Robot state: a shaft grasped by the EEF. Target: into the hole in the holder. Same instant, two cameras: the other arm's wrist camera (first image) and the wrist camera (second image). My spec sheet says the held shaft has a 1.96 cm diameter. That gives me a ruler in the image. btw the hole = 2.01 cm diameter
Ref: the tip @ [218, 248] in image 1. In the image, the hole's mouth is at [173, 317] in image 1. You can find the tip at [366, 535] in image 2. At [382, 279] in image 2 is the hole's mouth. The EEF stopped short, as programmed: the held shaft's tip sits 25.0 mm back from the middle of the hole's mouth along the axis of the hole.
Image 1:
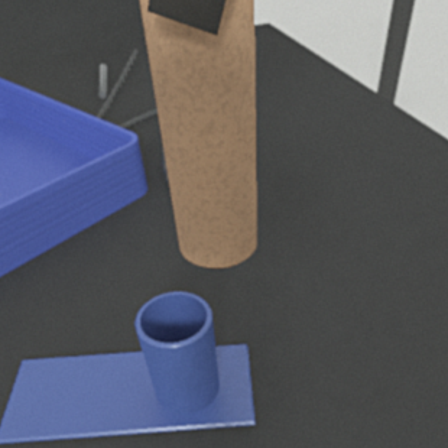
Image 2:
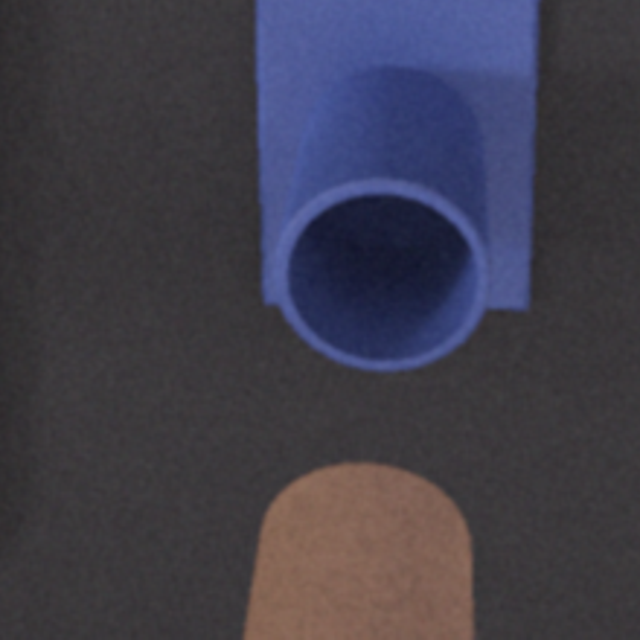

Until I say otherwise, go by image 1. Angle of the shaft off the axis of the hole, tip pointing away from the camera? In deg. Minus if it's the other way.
0.0
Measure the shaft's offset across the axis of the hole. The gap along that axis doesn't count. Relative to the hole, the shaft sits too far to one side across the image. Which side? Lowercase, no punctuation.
right
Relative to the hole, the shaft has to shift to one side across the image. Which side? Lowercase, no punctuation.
left
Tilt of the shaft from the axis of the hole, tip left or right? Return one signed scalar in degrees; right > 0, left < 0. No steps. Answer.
0.0
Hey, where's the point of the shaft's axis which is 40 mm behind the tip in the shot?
[204, 85]
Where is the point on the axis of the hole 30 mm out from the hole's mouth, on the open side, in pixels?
[156, 235]
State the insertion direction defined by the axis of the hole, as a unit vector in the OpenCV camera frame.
[0.04, 0.69, 0.72]
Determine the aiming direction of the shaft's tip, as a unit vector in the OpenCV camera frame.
[0.04, 0.69, 0.72]
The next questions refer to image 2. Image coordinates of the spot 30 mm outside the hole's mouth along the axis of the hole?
[371, 432]
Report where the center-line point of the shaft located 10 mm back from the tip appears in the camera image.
[362, 599]
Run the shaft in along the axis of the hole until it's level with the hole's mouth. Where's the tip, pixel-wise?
[375, 401]
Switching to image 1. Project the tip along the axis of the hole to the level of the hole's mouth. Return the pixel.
[224, 315]
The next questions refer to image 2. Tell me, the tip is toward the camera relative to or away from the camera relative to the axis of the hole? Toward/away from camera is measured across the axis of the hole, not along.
away
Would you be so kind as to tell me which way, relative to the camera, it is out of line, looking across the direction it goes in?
Away from the camera
